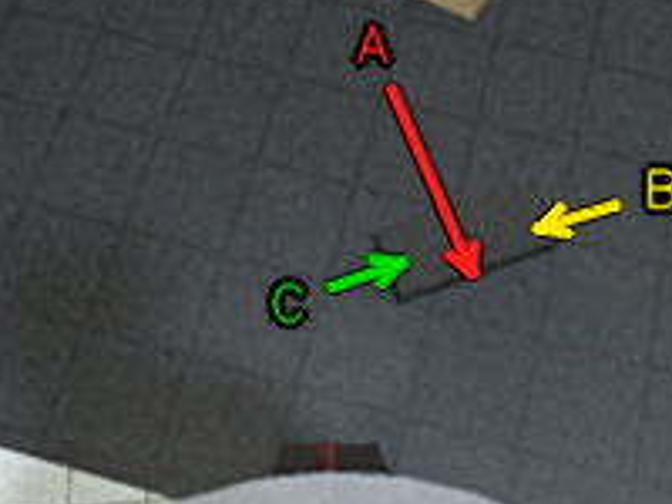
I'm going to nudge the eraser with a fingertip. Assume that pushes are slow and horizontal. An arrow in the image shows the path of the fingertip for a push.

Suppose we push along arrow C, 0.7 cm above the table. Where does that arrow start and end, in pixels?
From (331, 287) to (402, 262)

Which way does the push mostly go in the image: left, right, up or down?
right

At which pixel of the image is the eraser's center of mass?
(466, 241)

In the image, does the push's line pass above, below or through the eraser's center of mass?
Through it

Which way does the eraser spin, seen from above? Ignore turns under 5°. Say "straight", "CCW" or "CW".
straight
